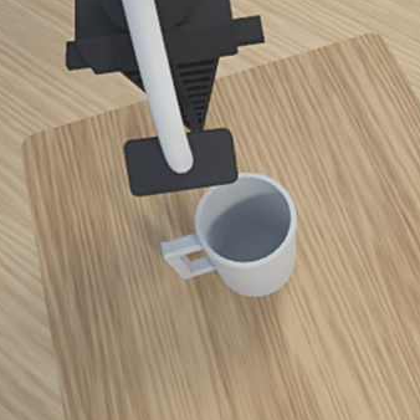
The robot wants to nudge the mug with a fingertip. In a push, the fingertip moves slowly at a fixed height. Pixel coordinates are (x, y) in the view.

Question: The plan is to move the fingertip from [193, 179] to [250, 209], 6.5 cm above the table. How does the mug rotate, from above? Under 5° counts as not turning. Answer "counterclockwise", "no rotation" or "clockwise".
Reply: clockwise
